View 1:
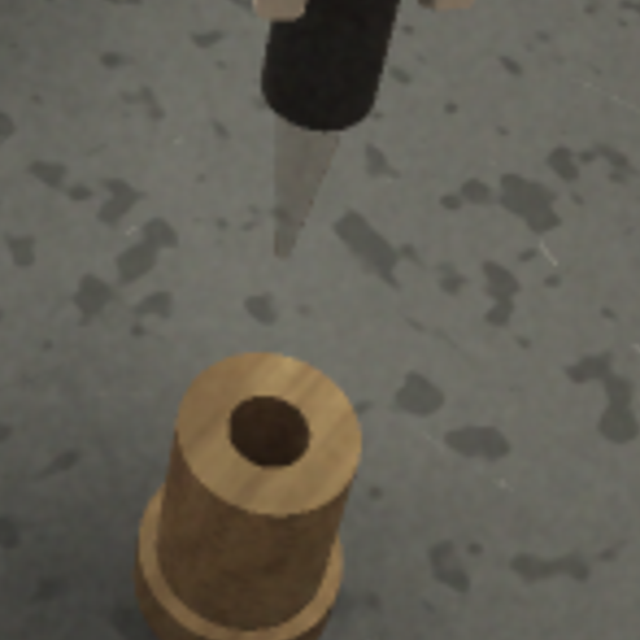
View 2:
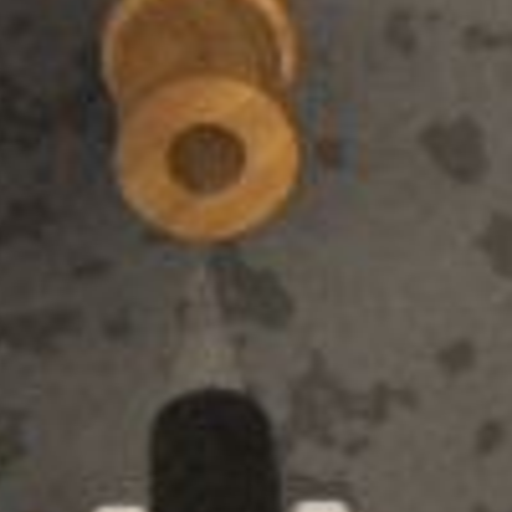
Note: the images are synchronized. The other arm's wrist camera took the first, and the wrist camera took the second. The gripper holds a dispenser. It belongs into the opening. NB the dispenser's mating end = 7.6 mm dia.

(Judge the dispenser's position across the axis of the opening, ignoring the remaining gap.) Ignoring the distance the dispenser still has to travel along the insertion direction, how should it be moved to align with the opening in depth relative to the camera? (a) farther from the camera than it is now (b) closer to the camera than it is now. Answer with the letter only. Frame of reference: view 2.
a
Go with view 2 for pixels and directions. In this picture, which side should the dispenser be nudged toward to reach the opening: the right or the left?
It should be nudged toward the right.
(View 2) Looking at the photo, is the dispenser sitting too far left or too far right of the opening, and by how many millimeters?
Too far left, 1.4 mm
